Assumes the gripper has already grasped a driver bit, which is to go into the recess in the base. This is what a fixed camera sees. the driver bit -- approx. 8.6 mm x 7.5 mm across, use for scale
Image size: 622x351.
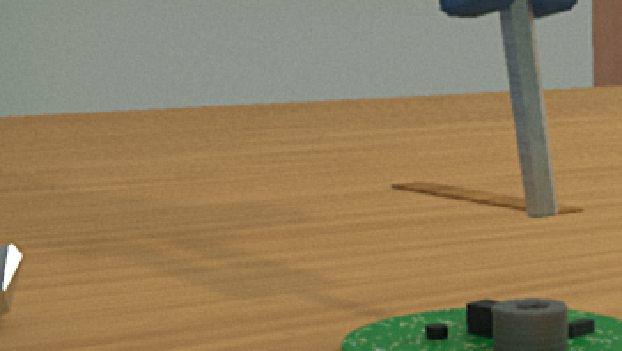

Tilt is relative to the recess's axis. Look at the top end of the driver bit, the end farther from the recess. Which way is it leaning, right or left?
Left
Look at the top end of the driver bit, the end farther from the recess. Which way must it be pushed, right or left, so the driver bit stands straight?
Right
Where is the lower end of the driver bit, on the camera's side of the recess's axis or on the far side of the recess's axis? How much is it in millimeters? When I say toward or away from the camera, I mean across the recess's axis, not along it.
Can't tell exactly from this view: probably between 2.0 mm to the camera's side and 8.0 mm to the far side. A closer look or another angle would help.
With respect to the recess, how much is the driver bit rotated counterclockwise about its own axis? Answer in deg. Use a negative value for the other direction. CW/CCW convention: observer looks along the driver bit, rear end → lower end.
0
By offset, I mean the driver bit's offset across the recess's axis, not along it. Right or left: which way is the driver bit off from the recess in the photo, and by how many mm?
Right, 3.9 mm
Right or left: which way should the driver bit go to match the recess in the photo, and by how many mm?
Left, 3.9 mm
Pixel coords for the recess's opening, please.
(529, 305)
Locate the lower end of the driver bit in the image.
(543, 215)
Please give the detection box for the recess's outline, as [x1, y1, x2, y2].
[512, 301, 546, 308]
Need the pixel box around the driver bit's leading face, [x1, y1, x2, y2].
[529, 212, 556, 217]
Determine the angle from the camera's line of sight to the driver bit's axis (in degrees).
80 deg
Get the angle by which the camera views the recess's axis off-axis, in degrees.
78 deg
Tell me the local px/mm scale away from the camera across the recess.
0.8
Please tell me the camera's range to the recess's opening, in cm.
42.8 cm
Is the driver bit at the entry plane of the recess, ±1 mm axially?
no
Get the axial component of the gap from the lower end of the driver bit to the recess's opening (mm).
22.8 mm
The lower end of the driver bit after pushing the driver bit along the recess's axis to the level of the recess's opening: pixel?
(544, 301)
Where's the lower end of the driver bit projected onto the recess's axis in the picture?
(528, 218)
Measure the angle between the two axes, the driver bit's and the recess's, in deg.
7 deg
